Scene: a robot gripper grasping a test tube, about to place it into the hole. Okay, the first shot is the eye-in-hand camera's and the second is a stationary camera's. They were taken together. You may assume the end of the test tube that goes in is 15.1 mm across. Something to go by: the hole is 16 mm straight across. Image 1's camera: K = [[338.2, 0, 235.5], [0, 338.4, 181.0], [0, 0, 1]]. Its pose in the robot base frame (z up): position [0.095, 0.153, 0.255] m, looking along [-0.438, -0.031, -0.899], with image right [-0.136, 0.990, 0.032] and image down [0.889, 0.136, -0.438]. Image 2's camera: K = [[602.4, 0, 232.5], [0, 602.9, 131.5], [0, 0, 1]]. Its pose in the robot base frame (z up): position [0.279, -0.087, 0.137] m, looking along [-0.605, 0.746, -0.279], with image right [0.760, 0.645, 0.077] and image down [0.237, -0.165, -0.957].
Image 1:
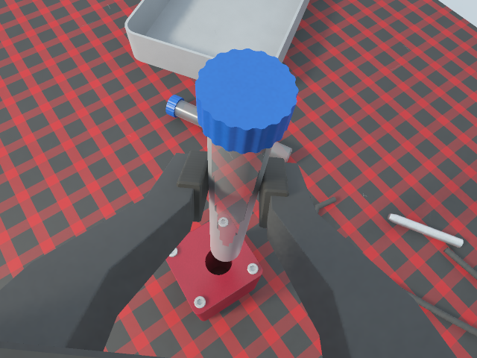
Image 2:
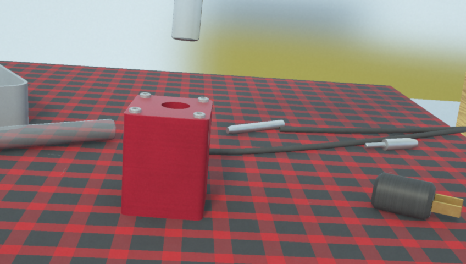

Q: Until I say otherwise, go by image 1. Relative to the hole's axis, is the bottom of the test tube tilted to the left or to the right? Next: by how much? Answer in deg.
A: left, 2 deg
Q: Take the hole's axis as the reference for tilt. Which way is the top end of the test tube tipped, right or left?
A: It's tipped right.
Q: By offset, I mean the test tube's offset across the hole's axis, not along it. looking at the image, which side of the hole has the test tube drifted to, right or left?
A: right
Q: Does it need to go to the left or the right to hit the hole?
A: left
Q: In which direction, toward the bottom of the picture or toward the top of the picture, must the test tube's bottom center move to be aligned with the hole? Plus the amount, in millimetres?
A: up, 1 mm
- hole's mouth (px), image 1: (218, 261)
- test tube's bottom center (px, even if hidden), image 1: (225, 246)
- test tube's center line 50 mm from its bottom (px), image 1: (230, 211)
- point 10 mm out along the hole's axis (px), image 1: (218, 257)
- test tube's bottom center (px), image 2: (185, 39)
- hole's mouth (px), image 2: (175, 105)
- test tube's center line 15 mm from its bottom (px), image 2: (187, 11)
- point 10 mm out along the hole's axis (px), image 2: (176, 87)
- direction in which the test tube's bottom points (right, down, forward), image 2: [-0.10, 0.96, 0.26]
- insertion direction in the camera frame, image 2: [-0.08, 0.96, 0.28]
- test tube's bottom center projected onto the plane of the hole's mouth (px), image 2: (181, 104)
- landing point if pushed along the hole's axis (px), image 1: (225, 263)
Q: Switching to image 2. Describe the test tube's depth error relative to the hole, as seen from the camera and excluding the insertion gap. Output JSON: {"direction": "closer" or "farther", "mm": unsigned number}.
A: {"direction": "farther", "mm": 3}
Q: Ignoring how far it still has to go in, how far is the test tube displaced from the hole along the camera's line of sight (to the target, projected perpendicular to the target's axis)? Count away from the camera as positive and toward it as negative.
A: +3 mm
